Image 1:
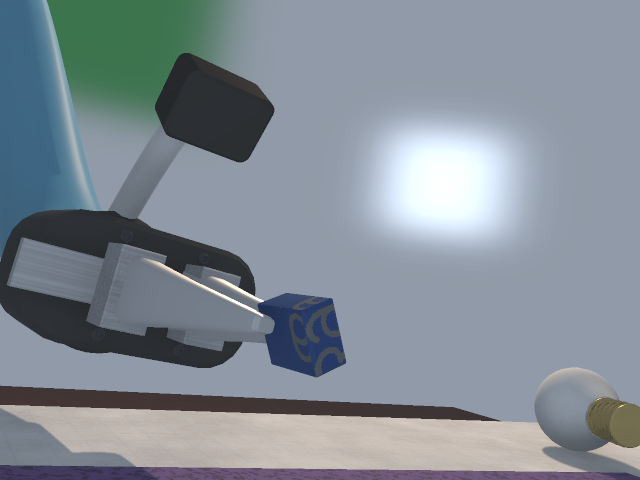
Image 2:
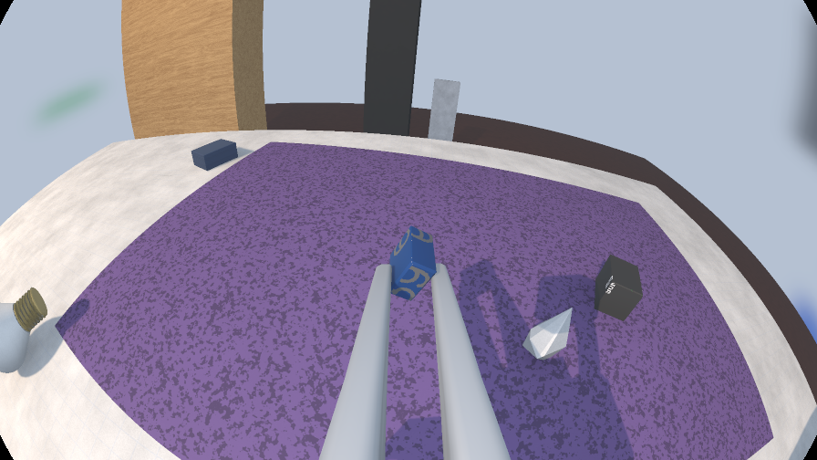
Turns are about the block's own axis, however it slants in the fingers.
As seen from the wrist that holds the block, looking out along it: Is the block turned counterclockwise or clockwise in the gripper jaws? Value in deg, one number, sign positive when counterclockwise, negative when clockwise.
-31
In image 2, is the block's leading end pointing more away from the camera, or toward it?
away
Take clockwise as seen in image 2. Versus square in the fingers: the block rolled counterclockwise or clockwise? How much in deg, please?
clockwise, 31 degrees
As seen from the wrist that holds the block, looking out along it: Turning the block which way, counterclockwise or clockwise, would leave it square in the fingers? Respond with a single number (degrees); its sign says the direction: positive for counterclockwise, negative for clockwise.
31
